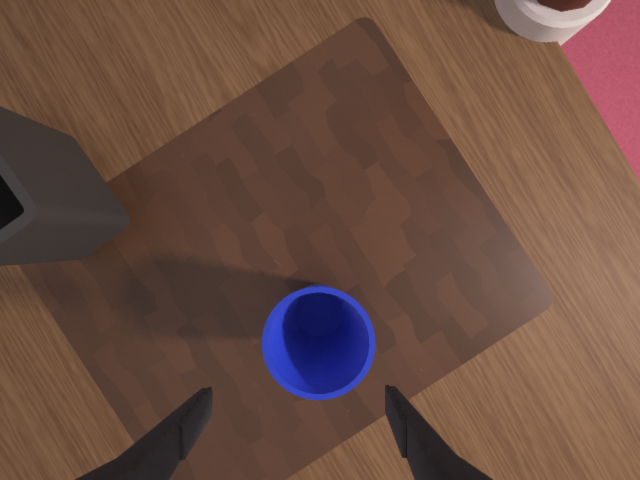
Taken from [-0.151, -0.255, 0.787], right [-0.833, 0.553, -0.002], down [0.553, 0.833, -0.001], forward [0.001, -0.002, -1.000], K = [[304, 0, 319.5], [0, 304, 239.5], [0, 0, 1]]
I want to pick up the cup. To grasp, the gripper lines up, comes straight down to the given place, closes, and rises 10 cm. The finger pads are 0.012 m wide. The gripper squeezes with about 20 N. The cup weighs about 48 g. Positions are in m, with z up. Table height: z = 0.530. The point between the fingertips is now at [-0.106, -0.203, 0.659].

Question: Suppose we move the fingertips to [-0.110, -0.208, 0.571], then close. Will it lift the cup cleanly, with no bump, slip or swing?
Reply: No.

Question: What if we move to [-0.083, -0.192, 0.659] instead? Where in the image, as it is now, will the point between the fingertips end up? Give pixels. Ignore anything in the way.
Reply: [267, 451]

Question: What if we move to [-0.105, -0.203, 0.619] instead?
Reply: [302, 362]

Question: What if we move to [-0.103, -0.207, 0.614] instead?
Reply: [296, 356]

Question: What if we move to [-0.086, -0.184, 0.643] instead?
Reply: [287, 440]
